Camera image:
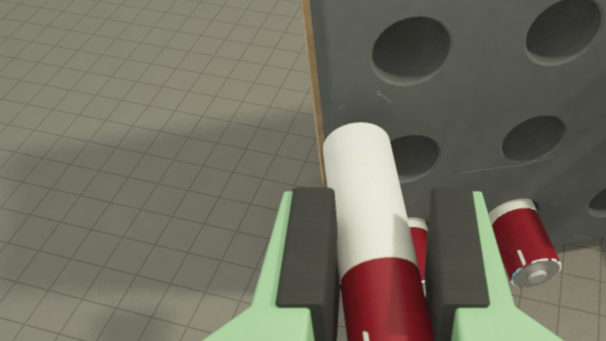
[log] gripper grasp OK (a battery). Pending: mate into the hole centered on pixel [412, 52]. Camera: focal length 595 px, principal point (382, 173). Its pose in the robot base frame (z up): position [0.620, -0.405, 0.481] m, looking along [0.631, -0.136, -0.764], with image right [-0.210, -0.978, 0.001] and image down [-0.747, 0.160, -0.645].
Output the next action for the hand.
Tilt the battery's rear end 2° right, pivoting on its tip. Shift the battery 16.4 mm right and 15.0 mm toward the camera. Then slide it straight in.
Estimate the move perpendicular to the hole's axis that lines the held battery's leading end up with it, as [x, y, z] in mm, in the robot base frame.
[-0.1, -12.9, 18.1]
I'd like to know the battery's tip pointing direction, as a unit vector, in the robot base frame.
[1.00, -0.05, 0.00]
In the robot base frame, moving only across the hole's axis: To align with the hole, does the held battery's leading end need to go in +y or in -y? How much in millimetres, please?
-y, 12.9 mm
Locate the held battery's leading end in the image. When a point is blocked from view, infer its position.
(356, 145)
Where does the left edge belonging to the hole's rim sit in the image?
(373, 64)
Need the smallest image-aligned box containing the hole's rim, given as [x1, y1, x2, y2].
[372, 18, 451, 83]
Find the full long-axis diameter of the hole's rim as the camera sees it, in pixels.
81 px
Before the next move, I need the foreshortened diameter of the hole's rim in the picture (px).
62 px
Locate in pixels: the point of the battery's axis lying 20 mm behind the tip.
(369, 221)
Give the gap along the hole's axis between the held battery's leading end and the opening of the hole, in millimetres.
5.8 mm
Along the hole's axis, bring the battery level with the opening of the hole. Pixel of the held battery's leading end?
(351, 126)
